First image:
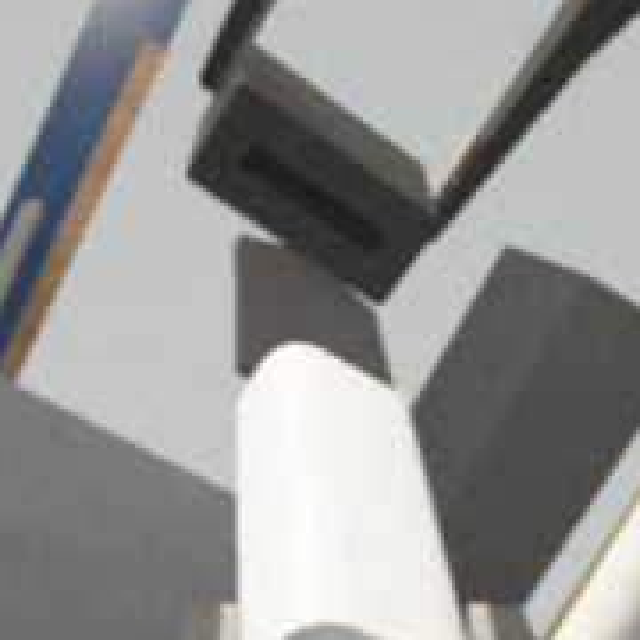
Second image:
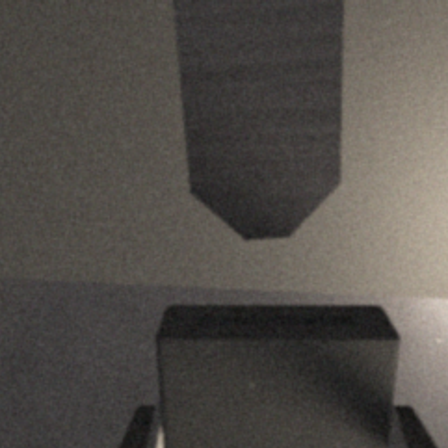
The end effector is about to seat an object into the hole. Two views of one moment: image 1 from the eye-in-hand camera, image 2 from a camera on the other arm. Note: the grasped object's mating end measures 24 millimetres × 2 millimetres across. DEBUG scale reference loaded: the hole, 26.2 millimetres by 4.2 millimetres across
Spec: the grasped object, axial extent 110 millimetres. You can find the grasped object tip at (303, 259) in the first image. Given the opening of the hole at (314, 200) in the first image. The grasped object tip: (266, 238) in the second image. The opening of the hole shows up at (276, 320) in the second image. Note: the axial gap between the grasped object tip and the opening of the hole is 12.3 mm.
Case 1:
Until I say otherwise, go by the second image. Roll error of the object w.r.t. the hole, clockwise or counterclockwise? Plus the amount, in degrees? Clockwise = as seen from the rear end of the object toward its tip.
counterclockwise, 3°
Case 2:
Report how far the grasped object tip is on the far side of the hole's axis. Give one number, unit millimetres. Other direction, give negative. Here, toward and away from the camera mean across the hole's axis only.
5
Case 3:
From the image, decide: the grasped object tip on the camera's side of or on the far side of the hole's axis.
far side
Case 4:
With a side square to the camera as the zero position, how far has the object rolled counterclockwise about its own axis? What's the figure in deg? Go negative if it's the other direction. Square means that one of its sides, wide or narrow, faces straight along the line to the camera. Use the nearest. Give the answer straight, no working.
4
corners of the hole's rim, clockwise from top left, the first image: (252, 141), (387, 235), (372, 256), (238, 165)
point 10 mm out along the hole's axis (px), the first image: (314, 219)
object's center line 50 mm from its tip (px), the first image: (322, 406)
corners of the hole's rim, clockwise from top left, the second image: (199, 316), (352, 316), (355, 324), (197, 324)
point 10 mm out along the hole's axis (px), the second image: (277, 260)
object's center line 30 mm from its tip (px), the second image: (259, 24)
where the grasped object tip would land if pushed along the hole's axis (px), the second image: (265, 310)
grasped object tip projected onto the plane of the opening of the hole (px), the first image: (303, 234)
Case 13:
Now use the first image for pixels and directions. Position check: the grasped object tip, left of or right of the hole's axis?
left
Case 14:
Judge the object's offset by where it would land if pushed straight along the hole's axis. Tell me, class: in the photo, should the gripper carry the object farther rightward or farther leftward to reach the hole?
It should carry it farther rightward.
